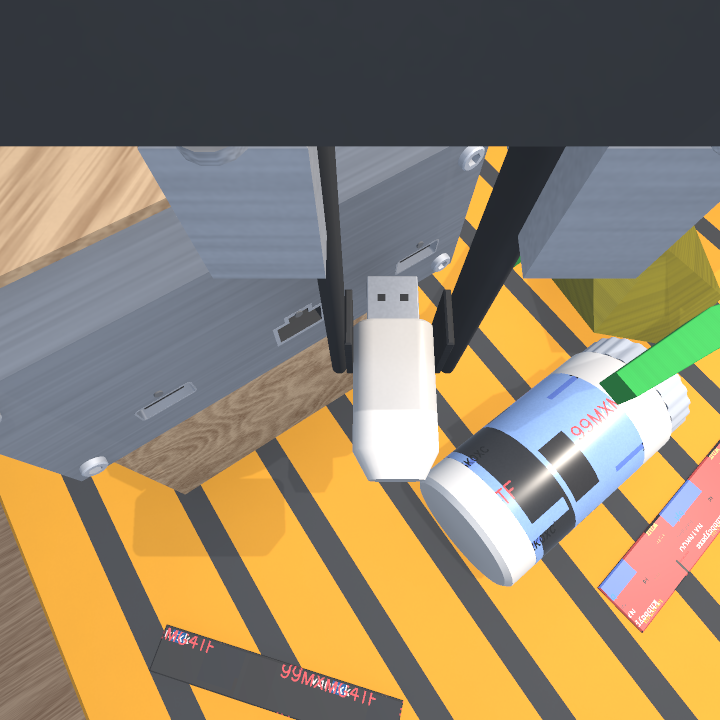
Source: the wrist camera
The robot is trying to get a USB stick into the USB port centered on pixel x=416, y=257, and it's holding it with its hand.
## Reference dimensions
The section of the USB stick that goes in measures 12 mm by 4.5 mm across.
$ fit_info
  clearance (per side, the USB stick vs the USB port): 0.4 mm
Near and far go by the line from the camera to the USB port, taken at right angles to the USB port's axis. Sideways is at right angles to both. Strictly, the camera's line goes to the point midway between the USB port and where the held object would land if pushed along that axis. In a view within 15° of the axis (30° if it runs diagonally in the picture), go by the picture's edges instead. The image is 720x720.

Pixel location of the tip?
[391, 280]
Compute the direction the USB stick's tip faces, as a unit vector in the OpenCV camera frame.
[0.00, -0.94, 0.33]
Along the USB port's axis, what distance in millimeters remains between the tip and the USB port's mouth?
5 mm
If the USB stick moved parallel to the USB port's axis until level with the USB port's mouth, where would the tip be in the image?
[380, 266]
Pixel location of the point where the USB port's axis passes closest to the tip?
[427, 269]
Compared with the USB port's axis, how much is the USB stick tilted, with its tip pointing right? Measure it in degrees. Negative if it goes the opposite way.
32
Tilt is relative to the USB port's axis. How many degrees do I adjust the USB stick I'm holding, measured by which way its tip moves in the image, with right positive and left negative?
-32°
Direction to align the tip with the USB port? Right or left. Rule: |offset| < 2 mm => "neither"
right
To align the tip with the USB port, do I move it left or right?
right
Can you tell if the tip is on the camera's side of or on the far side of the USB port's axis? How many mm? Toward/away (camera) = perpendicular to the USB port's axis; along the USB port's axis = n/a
10 mm to the camera's side
